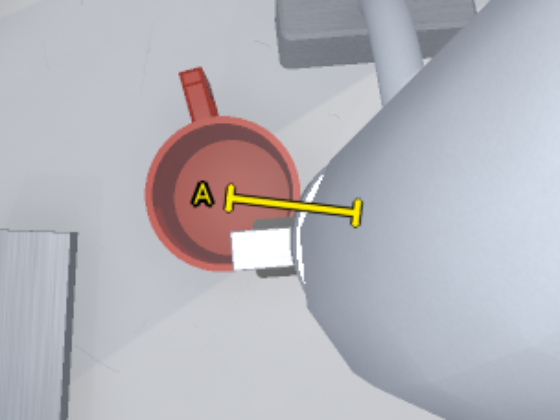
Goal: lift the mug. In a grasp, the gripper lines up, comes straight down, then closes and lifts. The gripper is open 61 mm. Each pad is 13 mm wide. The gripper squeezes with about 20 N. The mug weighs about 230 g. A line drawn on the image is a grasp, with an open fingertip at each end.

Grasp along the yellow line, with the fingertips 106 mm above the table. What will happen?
The fingers miss it, and close on air.
